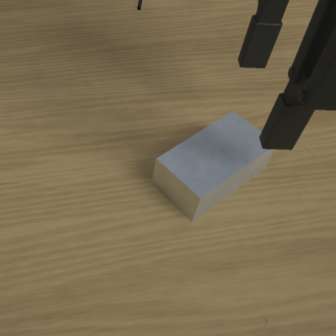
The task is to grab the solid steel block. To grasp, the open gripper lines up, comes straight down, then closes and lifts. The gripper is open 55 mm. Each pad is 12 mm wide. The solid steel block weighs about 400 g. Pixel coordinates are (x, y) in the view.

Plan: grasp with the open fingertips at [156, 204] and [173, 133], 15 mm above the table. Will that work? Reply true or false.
false
